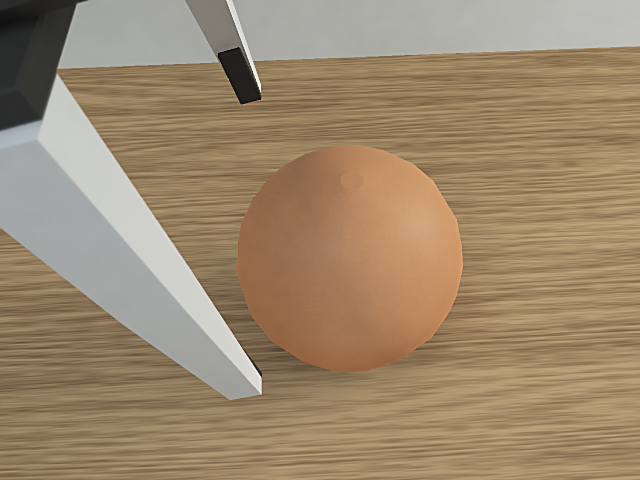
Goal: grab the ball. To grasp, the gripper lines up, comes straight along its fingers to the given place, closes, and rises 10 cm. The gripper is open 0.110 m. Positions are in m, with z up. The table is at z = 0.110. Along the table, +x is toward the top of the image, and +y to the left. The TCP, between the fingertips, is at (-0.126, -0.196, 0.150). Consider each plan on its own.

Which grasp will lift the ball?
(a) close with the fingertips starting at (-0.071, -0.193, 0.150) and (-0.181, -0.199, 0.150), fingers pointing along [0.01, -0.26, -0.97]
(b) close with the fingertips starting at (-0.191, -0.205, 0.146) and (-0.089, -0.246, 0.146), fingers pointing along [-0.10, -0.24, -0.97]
(b)
